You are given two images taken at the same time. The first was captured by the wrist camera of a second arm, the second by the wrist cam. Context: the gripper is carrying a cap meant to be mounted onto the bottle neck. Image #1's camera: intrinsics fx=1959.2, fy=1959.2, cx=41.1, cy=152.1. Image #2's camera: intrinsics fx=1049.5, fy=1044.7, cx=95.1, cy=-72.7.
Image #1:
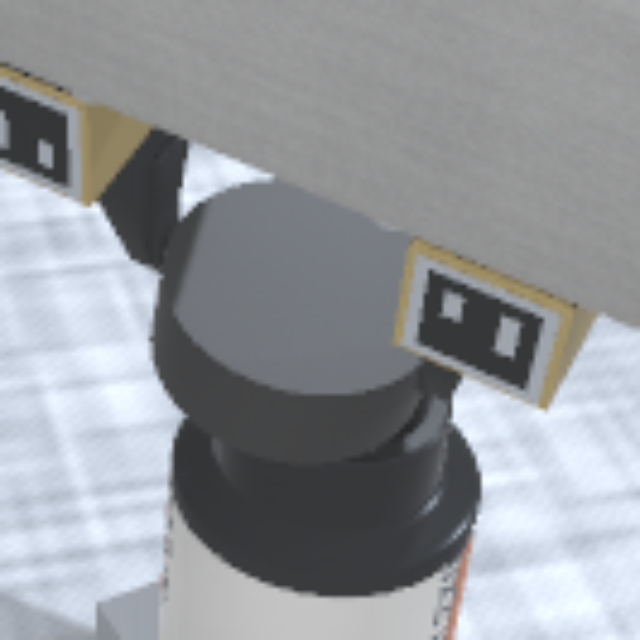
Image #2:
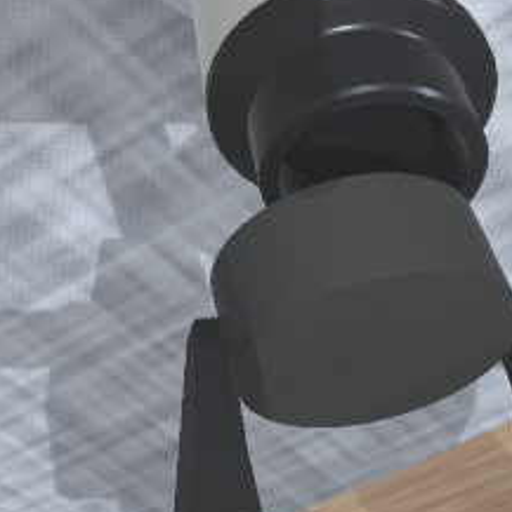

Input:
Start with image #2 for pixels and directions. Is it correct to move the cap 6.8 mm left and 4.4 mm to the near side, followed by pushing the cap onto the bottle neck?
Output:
No. That move goes the wrong way. Swing the cap's back end 5° left and 10° to the near side, pivoting on its leading end. Shift the cap 6.8 mm right and 4.4 mm to the near side. Then guide it straight on.
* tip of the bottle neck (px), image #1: (335, 385)
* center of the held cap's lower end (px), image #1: (286, 352)
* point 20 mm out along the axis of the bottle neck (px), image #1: (351, 263)
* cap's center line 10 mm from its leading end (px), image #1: (300, 301)
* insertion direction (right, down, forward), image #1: [-0.01, 0.82, 0.57]
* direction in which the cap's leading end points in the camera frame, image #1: [-0.07, 0.71, 0.71]
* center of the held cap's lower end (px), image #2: (342, 256)
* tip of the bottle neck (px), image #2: (373, 174)
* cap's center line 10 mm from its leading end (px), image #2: (368, 328)
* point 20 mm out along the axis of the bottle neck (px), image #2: (413, 299)
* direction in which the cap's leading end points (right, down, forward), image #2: [-0.14, -0.63, 0.77]
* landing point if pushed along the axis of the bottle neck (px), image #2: (329, 208)
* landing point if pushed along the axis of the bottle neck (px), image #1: (281, 401)
